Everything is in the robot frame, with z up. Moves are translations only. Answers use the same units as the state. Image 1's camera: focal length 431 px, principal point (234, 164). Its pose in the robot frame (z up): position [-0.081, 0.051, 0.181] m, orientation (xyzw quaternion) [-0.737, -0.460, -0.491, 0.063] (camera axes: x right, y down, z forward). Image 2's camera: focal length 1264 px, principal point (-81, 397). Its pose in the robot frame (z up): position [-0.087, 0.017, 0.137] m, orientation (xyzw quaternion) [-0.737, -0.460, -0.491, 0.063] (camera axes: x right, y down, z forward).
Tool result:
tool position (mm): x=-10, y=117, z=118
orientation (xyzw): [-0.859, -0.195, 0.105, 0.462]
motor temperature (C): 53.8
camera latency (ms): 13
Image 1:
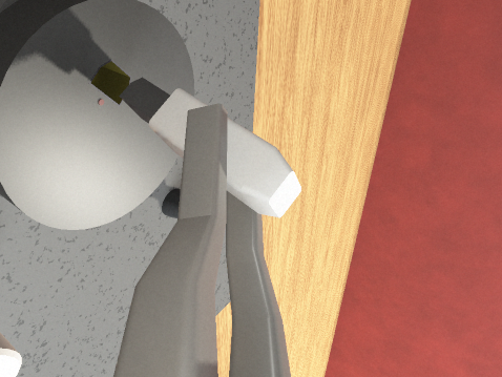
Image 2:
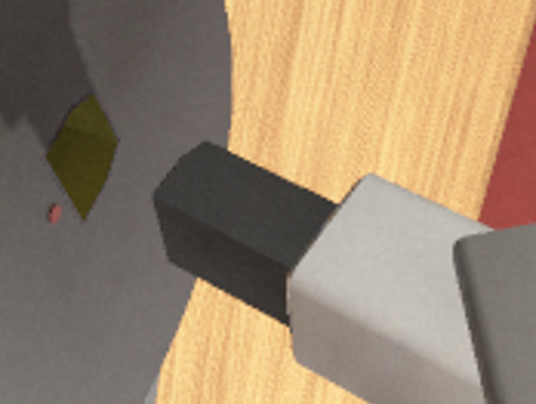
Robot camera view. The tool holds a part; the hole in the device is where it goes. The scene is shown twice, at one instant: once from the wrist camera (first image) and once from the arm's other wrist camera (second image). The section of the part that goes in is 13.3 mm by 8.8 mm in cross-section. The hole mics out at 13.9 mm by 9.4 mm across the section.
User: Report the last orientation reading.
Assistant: [-0.859, -0.195, 0.105, 0.462]
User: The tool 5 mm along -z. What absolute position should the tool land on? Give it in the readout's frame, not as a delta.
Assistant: x=-10, y=117, z=113
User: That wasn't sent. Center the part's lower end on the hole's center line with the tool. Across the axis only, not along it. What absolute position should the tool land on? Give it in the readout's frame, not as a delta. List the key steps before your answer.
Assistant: Now at x=-10, y=117, z=118
Move by x=-1, y=0, z=0
x: -10 - 1 = -11
y: 117 + 0 = 117
z: 118 + 0 = 118
Answer: x=-11, y=117, z=118
